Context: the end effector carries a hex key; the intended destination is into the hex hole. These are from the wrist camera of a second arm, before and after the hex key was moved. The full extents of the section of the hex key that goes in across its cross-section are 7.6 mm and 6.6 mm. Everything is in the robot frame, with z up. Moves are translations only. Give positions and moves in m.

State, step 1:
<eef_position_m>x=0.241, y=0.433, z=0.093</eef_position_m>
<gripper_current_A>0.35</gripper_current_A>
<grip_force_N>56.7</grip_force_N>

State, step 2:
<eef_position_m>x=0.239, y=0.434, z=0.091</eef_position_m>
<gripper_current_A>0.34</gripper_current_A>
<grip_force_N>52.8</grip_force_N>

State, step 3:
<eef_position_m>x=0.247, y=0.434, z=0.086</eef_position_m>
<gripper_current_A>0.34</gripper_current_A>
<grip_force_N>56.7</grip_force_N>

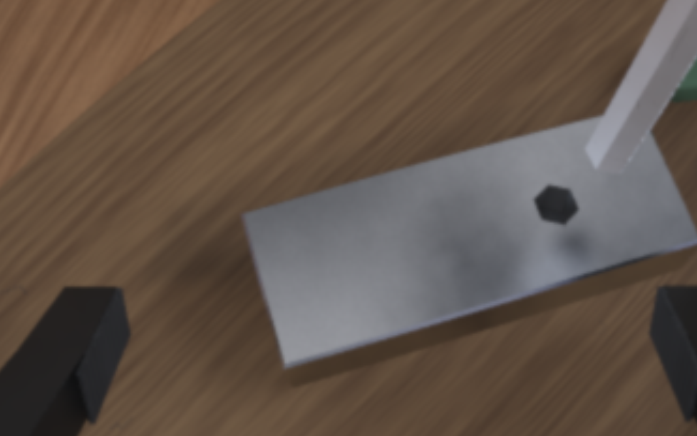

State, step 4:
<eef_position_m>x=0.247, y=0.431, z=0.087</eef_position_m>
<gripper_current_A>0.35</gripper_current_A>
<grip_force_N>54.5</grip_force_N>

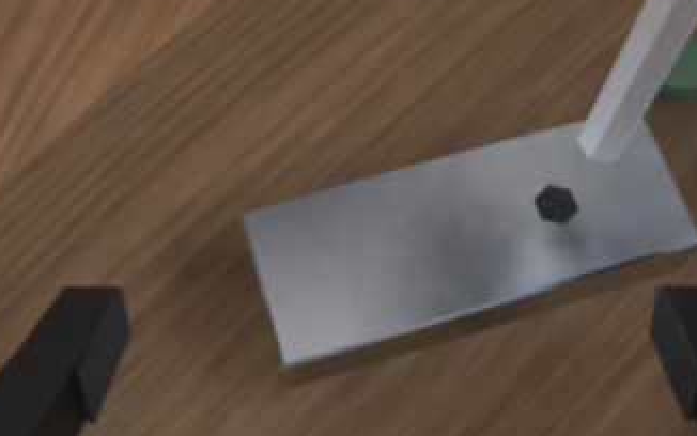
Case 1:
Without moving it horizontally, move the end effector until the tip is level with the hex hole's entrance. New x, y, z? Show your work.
Now at x=0.247, y=0.431, z=0.087
Move by x=0.000, y=0.000, z=-0.018
x: 0.247 + 0.000 = 0.247
y: 0.431 + 0.000 = 0.431
z: 0.087 - 0.018 = 0.069
Final answer: x=0.247, y=0.431, z=0.069

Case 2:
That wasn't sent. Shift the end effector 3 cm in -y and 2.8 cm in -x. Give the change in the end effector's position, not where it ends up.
x=-0.028, y=-0.030, z=0.000
